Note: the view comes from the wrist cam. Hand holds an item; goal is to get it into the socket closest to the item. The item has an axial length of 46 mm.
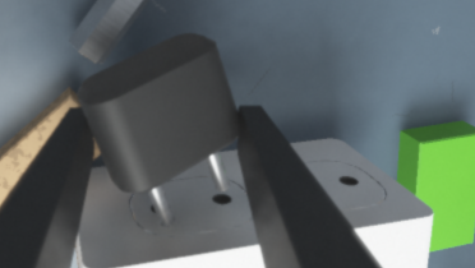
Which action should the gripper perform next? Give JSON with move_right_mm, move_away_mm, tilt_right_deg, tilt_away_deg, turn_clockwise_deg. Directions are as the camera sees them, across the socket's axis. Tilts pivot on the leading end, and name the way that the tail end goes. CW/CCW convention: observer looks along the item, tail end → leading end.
{"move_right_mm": -1.4, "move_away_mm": 6.1, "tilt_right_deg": 17, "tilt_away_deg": 4, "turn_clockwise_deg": 13}

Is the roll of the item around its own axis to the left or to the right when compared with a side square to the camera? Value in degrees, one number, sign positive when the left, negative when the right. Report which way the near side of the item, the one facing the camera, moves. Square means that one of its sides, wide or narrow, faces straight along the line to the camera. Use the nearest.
-18

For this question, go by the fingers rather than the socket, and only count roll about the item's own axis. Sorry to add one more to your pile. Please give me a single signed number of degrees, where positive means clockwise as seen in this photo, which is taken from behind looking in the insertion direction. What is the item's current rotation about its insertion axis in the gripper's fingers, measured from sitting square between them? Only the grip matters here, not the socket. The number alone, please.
-27

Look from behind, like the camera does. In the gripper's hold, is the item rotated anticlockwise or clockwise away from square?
It's rotated anticlockwise by 27 degrees.
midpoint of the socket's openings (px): [191, 203]
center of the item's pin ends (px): [196, 205]
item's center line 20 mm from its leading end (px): [174, 145]
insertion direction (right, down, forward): [0.02, 0.97, 0.23]
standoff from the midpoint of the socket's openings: 3.3 mm
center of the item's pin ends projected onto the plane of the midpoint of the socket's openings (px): [196, 215]
